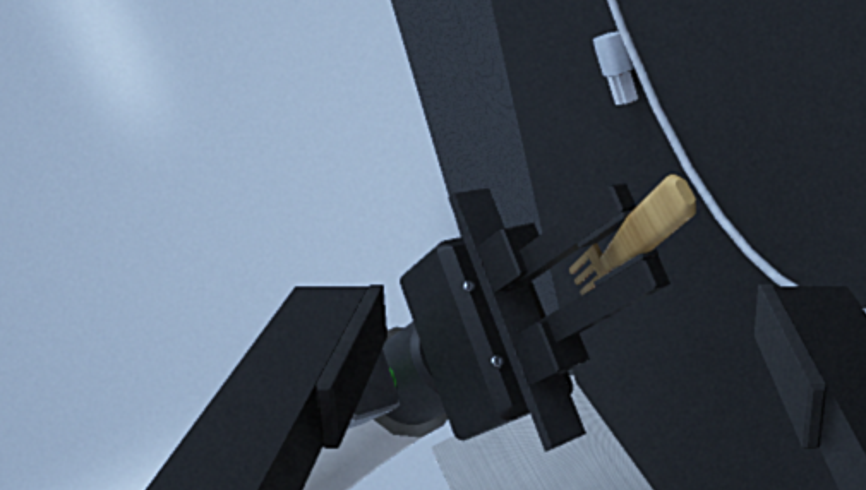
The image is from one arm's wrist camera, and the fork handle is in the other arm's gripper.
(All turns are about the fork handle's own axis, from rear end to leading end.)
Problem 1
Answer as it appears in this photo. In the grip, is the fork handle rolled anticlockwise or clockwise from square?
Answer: anticlockwise
